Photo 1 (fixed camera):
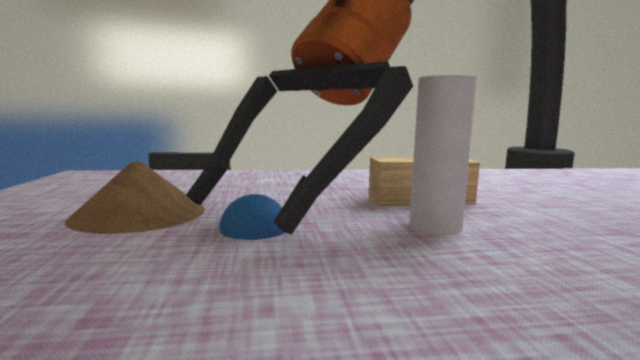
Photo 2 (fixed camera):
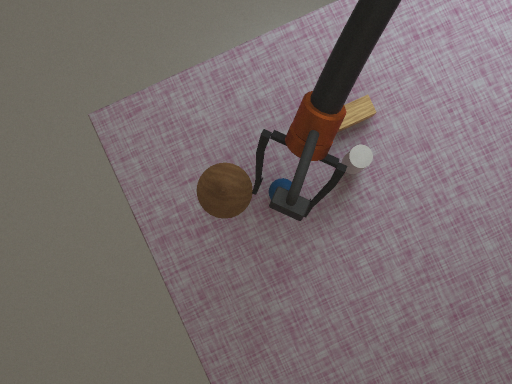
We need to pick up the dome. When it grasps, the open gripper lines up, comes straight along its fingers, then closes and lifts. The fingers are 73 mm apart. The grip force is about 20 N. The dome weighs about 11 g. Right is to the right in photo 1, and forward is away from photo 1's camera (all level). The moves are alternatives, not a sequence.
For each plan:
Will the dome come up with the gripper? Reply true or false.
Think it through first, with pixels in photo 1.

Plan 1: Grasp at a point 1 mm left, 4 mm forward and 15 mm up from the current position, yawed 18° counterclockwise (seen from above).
Open fingertips: (179, 177) and (291, 189)
Their height above the table: 29 mm
Way in: clear.
Between the pads: nothing. They close 9 mm to the side of it.
Answer: false

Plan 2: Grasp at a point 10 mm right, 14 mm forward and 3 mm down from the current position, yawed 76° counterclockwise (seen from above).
Open fingertips: (191, 221) and (307, 203)
Their height above the table: 11 mm
Way in: clear.
The fingers overlap it by 14 mm from their tips.
Width at the pads: 36 mm
Once gripped, the pads press on it about 25° from head-on.
Weight: about 11 g
Center of mass: (254, 215)
The pads can hold that.
Answer: true

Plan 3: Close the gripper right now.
Open fingertips: (195, 201) and (277, 226)
Their height above the table: 14 mm
Way in: clear.
The fingers overlap it by 13 mm from their tips.
They meet a corner or a slope.
That's too steep for friction to hold.
Answer: false

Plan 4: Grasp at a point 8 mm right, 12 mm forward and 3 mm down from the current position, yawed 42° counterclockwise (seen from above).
Open fingertips: (187, 211) and (314, 213)
Their height above the table: 11 mm
Way in: clear.
The fingers overlap it by 15 mm from their tips.
Width at the pads: 36 mm
Once gripped, the pads press on it about 20° from head-on.
Weight: about 11 g
Center of mass: (254, 215)
The pads can hold that.
Answer: true
